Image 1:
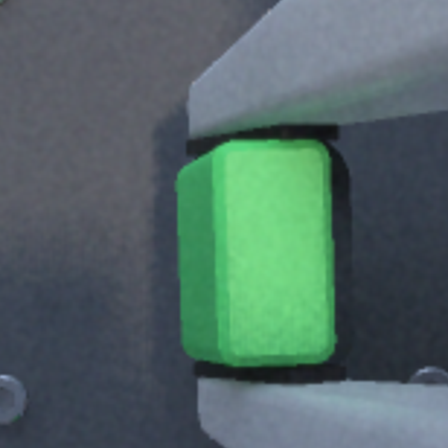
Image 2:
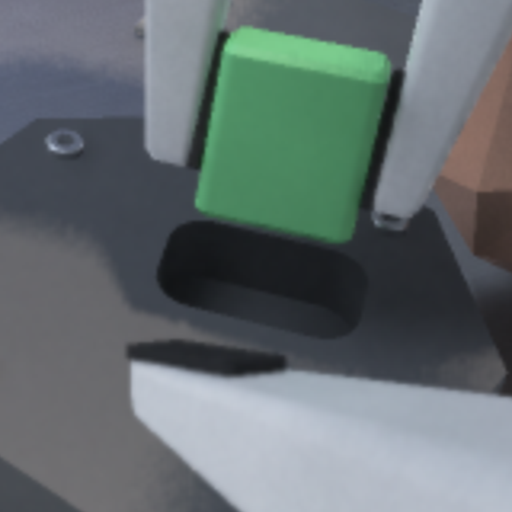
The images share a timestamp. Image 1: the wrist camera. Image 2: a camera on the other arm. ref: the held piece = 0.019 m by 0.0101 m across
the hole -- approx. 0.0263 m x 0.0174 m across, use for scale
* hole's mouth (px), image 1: (269, 260)
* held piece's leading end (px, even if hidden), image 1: (228, 260)
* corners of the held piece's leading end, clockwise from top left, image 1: (183, 174), (267, 171), (273, 346), (189, 350)
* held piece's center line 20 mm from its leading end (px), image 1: (272, 253)
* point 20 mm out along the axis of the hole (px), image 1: (251, 260)
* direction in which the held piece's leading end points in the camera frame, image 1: [-0.09, -0.03, 1.00]
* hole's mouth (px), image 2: (262, 277)
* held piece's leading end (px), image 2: (274, 217)
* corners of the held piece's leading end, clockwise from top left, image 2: (210, 190), (347, 219), (342, 245), (199, 214)
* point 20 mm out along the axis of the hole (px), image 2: (289, 155)
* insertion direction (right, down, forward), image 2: [-0.06, 0.75, 0.66]
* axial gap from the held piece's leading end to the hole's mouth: 13 mm
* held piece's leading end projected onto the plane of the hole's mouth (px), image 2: (257, 292)
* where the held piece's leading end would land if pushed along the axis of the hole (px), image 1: (241, 260)
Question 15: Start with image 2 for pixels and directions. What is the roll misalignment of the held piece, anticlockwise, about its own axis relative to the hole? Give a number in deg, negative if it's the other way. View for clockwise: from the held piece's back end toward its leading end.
0
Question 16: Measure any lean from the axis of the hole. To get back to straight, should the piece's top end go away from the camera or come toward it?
Toward
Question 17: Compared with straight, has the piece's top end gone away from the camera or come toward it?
Away
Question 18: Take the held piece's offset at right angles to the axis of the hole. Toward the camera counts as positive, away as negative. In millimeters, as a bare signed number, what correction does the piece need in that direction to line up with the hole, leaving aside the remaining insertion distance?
-3
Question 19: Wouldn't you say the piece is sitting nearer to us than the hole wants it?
Yes
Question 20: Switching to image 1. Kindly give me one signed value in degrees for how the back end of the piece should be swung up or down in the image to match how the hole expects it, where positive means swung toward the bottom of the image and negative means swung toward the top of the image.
+2°
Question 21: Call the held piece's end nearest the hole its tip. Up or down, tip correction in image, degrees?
Up 2°
